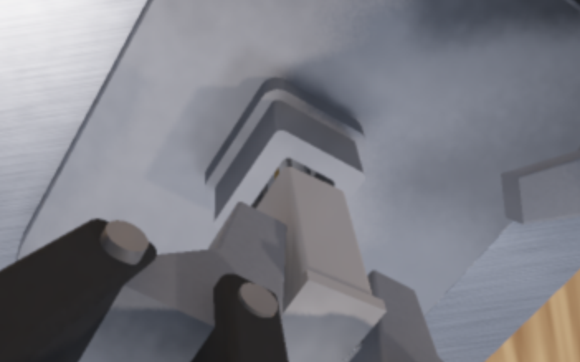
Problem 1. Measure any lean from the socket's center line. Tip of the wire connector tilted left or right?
Left
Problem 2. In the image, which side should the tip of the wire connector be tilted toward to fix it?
Right
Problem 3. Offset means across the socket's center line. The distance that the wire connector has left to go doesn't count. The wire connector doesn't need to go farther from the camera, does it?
Yes, it does.
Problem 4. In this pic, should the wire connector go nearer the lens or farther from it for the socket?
Farther
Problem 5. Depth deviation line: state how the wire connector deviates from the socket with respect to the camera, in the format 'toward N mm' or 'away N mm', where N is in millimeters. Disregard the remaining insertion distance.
toward 11.6 mm
